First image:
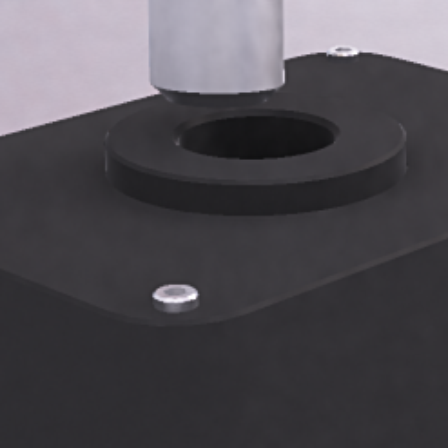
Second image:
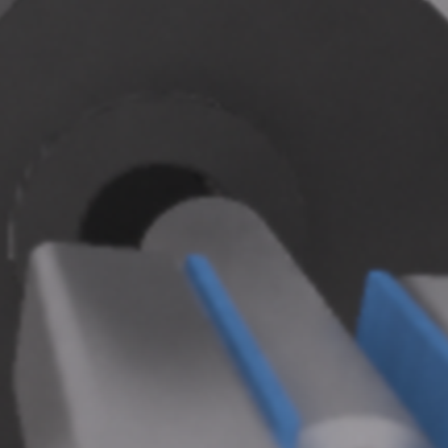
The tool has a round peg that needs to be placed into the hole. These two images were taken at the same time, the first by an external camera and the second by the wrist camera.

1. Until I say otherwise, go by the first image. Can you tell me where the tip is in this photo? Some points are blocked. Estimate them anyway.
[217, 98]

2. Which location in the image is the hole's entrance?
[256, 133]

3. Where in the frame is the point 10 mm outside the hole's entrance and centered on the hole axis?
[252, 39]

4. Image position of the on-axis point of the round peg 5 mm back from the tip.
[216, 50]

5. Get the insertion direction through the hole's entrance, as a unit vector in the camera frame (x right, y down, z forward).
[-0.02, 0.90, 0.43]

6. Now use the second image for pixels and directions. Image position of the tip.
[203, 254]

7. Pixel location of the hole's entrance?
[159, 239]

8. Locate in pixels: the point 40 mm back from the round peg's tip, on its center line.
[299, 418]

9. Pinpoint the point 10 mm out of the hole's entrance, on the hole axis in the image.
[177, 260]

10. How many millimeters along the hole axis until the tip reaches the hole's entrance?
3 mm

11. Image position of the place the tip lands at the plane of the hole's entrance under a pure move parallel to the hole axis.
[196, 247]

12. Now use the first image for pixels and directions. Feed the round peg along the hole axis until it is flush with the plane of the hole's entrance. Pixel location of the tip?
[218, 130]

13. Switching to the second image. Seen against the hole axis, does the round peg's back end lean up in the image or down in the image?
Down

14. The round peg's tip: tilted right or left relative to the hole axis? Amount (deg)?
Right, 1 degree

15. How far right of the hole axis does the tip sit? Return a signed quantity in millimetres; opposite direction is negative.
+4

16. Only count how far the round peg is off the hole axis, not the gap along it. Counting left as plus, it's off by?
-4 mm
